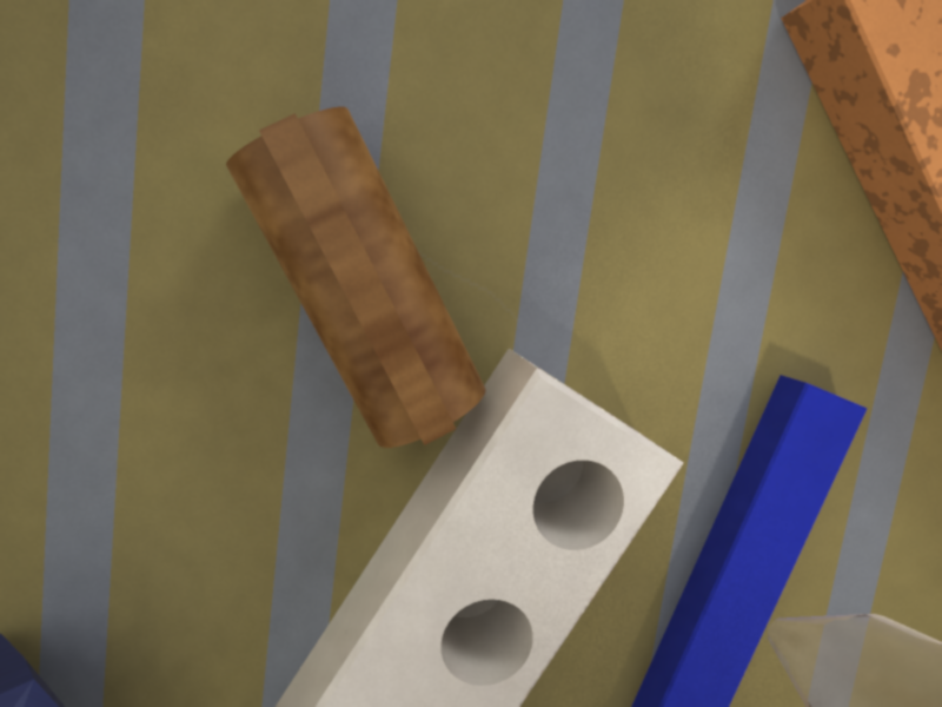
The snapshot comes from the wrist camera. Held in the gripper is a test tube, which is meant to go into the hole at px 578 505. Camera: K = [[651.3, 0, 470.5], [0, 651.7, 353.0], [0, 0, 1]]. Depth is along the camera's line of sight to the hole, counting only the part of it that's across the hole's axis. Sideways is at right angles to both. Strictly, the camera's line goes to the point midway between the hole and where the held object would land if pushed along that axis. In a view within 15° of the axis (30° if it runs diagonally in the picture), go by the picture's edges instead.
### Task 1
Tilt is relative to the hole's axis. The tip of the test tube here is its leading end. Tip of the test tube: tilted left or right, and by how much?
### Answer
Left by 10°
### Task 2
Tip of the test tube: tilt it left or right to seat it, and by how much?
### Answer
Right by 10°
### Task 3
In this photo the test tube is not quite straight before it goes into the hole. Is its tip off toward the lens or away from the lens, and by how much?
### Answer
Away from the lens, 4°
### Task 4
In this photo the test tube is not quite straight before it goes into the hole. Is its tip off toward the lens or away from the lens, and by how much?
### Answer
Away from the lens, 4°
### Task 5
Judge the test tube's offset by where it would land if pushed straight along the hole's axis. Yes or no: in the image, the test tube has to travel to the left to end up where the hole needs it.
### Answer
Yes
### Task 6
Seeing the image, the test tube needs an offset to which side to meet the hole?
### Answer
The left
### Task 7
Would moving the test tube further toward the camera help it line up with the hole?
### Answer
Yes
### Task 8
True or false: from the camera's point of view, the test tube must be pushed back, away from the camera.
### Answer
False
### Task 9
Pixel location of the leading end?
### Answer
[779, 632]
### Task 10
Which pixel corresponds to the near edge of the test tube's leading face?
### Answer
[770, 623]
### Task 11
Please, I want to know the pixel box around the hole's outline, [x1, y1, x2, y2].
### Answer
[532, 460, 623, 550]
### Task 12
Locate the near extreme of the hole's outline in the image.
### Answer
[548, 474]
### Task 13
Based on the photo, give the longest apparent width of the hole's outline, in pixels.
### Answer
95
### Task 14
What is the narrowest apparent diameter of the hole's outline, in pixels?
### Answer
86
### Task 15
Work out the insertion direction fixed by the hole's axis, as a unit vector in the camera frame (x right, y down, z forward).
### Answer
[-0.16, -0.16, 0.97]
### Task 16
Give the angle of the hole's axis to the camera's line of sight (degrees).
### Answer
29
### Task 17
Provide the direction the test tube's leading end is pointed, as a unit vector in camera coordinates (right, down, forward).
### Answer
[-0.24, 0.01, 0.97]
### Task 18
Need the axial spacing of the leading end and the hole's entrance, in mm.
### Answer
40.6
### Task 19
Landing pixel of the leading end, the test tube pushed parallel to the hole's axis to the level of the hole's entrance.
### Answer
[651, 513]
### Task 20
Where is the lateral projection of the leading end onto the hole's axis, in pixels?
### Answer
[678, 624]
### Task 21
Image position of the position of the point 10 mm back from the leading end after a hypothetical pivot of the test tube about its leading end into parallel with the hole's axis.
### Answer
[831, 680]
